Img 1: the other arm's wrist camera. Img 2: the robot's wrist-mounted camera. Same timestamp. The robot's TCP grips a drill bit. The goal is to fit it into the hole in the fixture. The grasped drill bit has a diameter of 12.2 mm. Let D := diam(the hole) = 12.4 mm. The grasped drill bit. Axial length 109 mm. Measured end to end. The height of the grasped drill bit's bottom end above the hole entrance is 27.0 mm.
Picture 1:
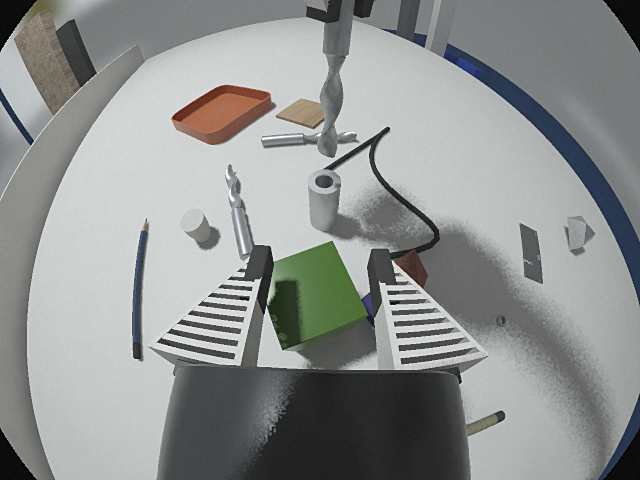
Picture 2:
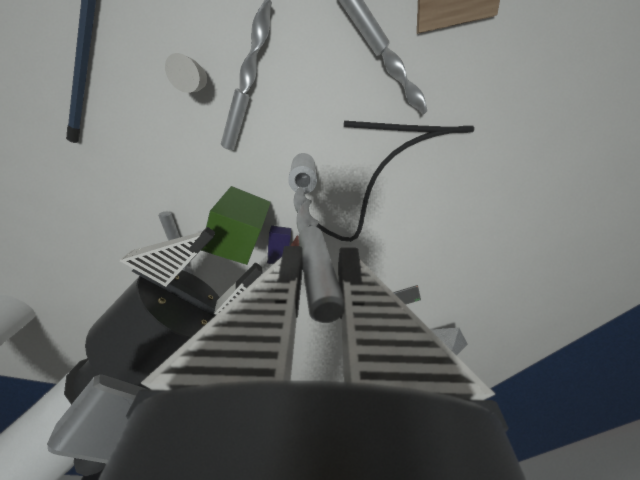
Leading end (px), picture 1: (326, 153)
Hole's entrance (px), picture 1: (324, 181)
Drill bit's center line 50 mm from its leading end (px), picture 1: (333, 74)
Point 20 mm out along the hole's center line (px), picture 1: (324, 159)
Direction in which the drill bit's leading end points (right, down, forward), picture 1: [-0.05, 0.55, 0.83]
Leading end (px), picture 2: (300, 194)
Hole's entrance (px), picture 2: (302, 180)
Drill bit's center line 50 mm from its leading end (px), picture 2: (308, 226)
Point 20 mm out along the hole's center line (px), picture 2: (302, 189)
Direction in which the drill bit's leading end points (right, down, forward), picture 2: [-0.15, -0.51, 0.85]
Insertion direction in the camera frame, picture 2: [-0.05, -0.54, 0.84]
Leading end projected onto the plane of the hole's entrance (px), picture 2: (301, 182)
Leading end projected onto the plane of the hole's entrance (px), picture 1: (325, 182)
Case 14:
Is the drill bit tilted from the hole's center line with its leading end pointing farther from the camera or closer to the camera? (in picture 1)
Closer
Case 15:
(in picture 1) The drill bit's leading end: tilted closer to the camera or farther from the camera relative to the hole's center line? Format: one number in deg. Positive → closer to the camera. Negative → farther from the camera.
+5
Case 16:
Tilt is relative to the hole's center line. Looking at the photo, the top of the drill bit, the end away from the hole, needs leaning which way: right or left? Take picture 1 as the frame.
left
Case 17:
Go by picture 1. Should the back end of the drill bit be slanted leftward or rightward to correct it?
It should be slanted leftward.
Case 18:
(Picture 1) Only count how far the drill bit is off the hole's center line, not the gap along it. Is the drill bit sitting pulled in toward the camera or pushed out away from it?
Pulled in toward the camera, 1.7 mm.
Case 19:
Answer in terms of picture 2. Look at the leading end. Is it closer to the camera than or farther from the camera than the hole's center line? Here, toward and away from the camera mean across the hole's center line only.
Farther
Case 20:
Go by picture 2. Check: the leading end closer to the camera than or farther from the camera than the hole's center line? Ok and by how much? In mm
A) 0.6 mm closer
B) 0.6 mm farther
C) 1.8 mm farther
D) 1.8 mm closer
C
